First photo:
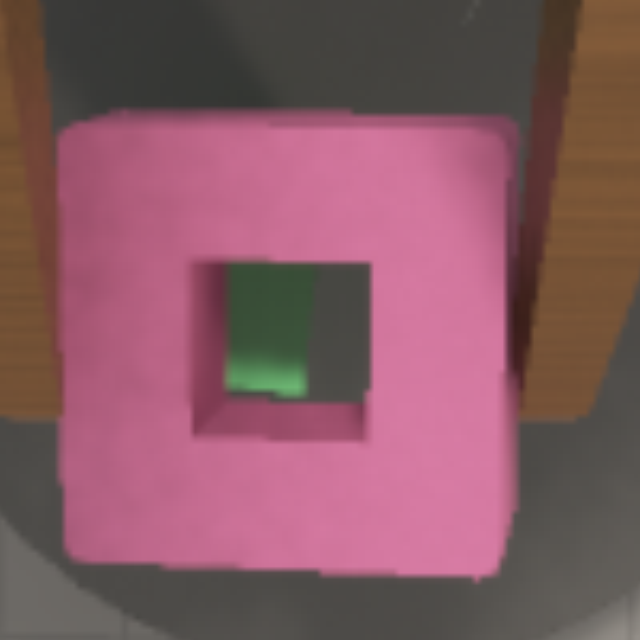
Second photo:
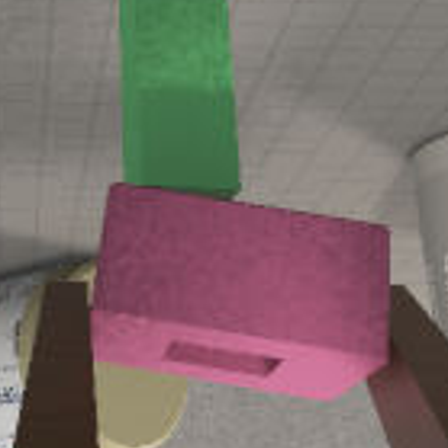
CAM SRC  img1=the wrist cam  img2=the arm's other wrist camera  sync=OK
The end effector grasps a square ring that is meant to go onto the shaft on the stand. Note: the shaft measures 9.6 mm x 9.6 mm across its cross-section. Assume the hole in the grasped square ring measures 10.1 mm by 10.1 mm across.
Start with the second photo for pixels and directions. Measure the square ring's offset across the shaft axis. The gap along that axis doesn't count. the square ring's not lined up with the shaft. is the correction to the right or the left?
to the left

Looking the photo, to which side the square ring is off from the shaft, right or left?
Right

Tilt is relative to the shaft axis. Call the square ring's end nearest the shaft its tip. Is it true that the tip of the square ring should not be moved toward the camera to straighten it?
No

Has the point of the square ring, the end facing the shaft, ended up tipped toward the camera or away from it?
Away from it

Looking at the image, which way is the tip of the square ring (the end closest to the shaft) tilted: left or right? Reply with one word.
right

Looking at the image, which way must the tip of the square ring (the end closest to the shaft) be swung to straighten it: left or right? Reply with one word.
left

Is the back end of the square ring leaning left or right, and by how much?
Left, 8.7°

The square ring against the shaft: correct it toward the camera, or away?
toward the camera

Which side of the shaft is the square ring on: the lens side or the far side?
the far side

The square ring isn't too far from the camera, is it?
Yes, it is.
